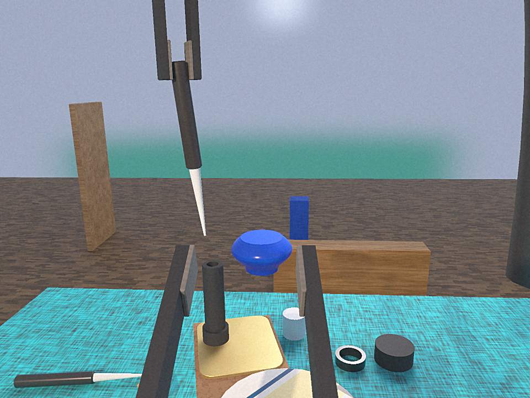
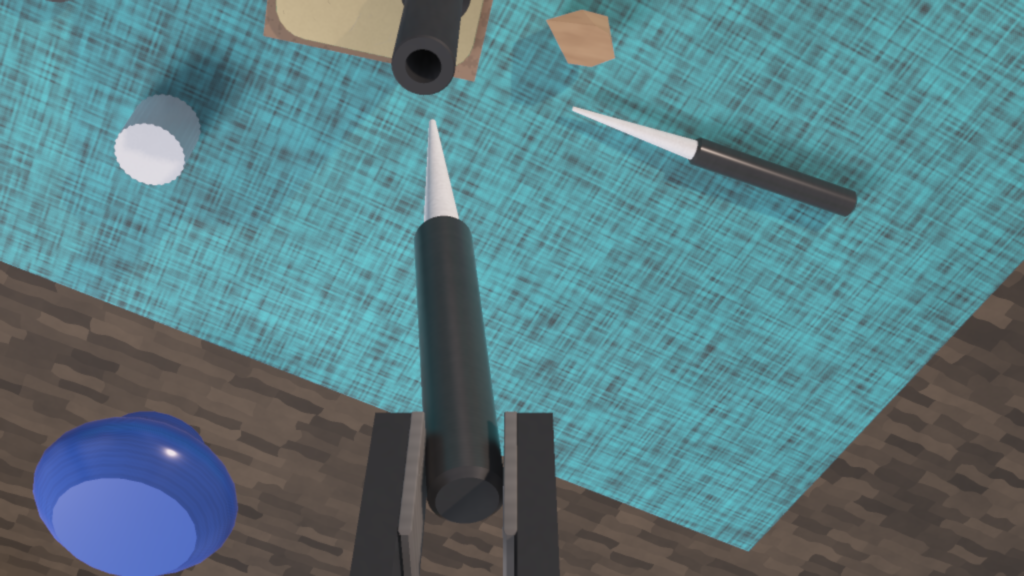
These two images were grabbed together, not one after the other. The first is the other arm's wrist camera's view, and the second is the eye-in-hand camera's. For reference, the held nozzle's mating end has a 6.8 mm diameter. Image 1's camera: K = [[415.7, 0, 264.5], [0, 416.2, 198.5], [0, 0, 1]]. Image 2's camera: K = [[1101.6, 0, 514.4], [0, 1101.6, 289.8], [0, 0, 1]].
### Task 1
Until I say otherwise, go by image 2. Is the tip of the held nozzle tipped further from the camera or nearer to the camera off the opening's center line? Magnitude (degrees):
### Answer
1° further
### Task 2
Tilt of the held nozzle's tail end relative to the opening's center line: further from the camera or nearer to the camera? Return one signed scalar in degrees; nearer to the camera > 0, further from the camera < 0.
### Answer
1
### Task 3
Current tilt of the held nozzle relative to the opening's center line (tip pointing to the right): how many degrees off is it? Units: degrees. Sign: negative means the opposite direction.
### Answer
-6
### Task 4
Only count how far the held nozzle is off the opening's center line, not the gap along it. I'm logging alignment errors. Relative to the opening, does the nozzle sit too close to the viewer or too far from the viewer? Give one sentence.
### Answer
It sits too far from the viewer.
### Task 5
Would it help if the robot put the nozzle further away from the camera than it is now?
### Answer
No
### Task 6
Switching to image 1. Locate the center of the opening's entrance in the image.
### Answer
[212, 264]
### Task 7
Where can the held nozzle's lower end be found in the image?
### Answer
[205, 235]
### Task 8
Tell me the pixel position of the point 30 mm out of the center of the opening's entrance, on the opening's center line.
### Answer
[210, 220]
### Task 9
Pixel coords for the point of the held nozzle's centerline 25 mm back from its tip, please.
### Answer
[199, 198]
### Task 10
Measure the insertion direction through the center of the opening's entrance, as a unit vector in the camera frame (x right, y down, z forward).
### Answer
[0.01, 0.97, 0.26]
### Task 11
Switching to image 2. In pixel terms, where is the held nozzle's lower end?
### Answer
[432, 122]
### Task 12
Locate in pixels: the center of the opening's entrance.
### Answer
[423, 66]
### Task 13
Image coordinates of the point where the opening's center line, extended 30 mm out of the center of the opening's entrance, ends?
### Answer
[412, 128]
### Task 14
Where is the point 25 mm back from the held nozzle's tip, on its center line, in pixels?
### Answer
[437, 181]
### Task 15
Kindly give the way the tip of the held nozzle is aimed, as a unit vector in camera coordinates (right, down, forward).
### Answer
[-0.10, -0.56, 0.82]
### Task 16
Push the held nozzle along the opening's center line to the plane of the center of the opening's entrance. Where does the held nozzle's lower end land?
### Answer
[437, 83]
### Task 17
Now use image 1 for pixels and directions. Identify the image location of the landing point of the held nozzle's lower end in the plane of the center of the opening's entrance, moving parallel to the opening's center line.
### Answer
[206, 262]
